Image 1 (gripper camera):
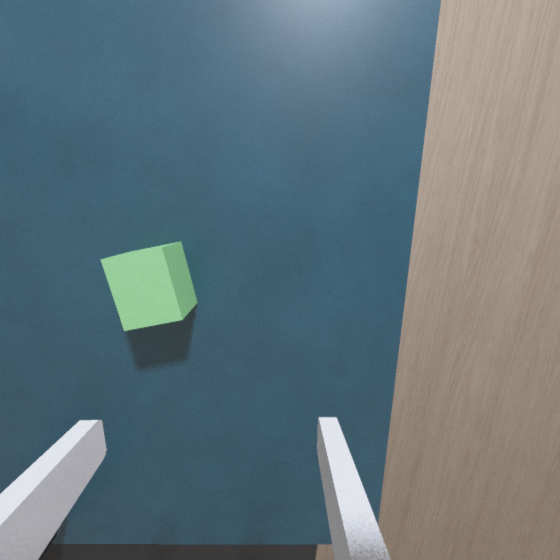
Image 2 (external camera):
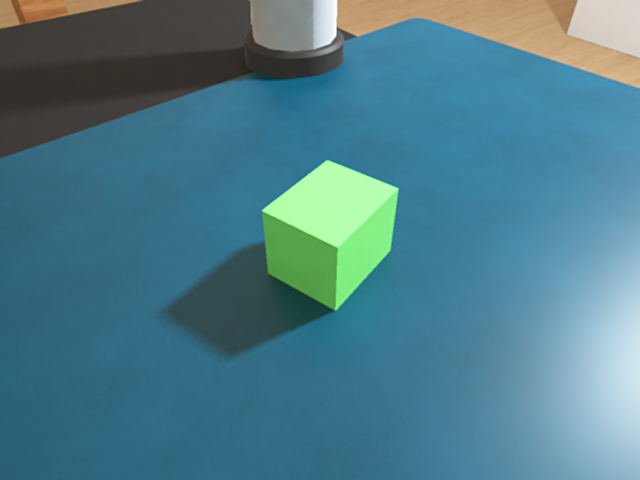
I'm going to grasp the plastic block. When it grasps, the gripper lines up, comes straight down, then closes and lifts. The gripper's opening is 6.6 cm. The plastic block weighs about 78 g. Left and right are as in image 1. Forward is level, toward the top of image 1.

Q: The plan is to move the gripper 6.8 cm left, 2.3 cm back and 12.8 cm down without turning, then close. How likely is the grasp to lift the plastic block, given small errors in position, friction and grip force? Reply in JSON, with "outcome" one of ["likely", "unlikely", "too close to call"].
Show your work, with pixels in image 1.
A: Open fingertips: [111, 337] and [201, 337]
Their height above the table: 3.0 cm
Way in: clear.
Between the pads: nothing. They close 0.3 cm to the side of it.
Answer: {"outcome": "unlikely"}

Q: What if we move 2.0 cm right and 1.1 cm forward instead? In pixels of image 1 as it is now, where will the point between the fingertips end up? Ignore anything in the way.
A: [276, 402]

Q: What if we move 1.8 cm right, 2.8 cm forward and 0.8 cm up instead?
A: [268, 363]

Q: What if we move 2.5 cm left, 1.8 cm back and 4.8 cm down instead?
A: [182, 393]

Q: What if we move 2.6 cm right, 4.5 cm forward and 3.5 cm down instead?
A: [291, 270]

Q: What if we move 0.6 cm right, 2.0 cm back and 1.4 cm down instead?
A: [238, 452]

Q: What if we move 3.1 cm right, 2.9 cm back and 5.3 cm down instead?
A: [298, 407]

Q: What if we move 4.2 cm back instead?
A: [217, 539]
